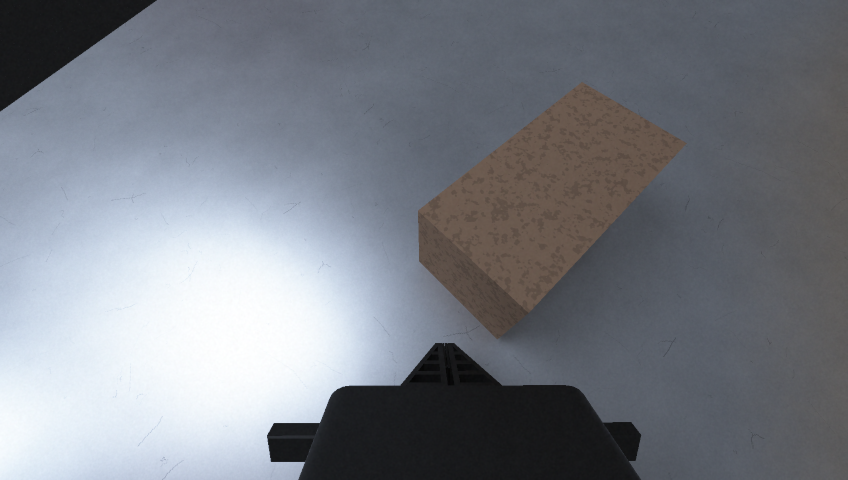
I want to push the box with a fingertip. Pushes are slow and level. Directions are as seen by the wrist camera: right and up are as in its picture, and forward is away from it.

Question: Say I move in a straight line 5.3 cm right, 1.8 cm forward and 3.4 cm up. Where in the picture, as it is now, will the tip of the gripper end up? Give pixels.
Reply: (544, 278)

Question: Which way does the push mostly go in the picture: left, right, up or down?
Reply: right

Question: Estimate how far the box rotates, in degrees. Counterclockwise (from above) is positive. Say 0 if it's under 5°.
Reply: 17

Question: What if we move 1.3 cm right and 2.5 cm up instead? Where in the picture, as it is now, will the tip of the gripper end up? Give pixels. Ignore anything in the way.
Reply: (471, 304)

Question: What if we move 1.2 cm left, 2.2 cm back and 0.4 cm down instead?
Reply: (417, 388)
